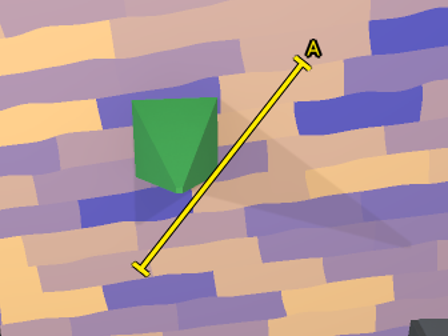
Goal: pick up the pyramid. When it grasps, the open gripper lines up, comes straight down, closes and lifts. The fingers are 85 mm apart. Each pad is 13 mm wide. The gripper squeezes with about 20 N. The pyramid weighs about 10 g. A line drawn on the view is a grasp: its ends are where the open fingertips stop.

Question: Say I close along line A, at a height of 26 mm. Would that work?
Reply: No.
